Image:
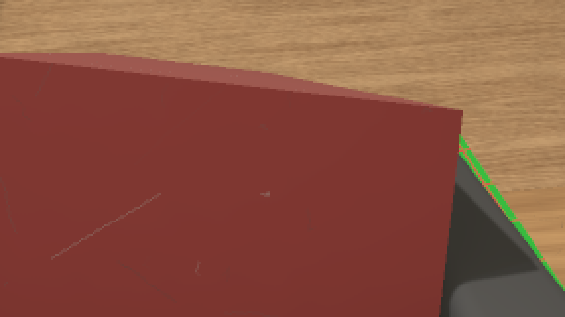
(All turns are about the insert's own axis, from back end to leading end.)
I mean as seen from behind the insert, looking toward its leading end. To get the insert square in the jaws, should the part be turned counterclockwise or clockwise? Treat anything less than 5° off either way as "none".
Counterclockwise
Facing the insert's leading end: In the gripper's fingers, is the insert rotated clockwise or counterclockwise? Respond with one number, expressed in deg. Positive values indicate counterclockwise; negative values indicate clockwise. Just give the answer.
7
